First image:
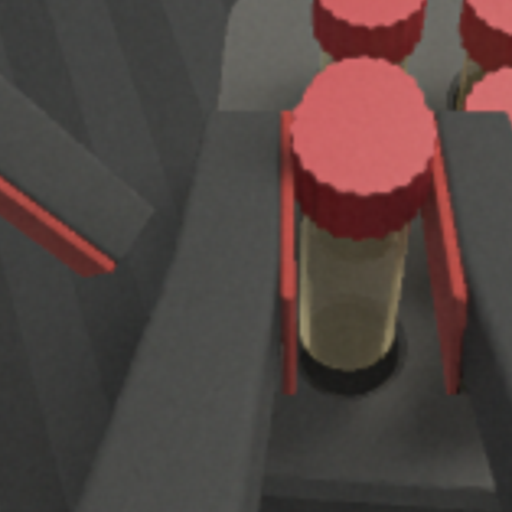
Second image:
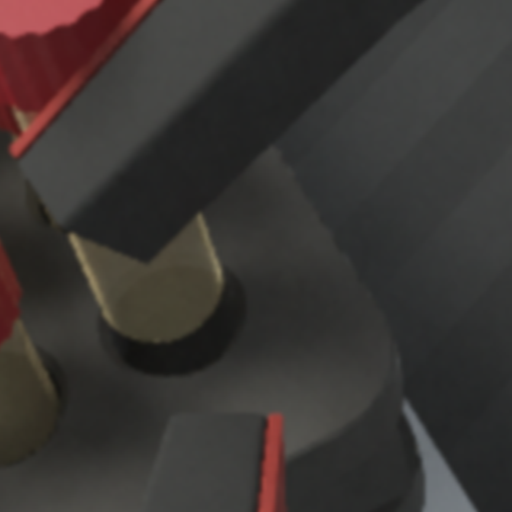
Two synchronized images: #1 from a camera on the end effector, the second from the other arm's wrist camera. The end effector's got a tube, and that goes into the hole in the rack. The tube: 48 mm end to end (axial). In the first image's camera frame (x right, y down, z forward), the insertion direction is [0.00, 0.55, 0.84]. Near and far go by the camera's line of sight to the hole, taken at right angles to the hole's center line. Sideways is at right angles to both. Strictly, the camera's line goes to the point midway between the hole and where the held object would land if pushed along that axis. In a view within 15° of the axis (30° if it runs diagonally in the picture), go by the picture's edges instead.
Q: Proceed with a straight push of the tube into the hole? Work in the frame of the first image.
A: Yes. It's lined up and straight, so push it straight in.
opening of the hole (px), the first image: [349, 345]
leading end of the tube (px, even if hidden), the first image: [346, 329]
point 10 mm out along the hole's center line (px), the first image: [351, 311]
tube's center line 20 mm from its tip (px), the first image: [352, 256]
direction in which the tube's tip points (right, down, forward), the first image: [0.00, 0.55, 0.84]
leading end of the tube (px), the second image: [163, 294]
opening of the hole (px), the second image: [172, 315]
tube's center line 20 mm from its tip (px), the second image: [115, 172]
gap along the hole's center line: 4.4 mm
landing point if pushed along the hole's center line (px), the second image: [172, 319]
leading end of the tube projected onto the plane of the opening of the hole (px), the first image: [345, 343]
